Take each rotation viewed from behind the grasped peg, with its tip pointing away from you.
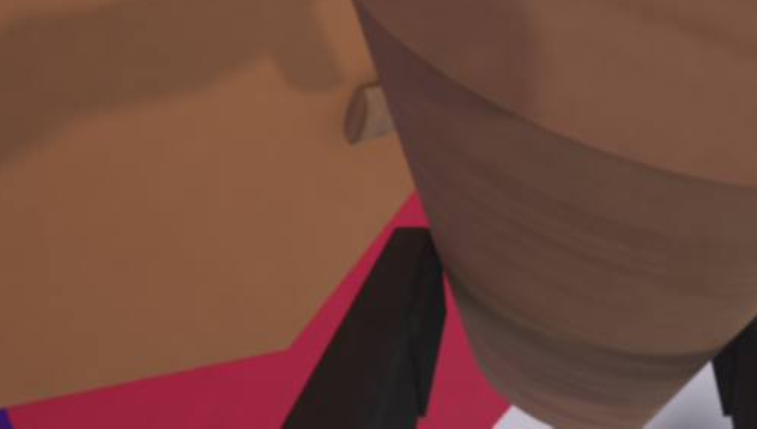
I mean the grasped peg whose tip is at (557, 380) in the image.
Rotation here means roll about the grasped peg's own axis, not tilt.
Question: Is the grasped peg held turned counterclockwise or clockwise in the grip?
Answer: clockwise
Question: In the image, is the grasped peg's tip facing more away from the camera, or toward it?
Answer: away
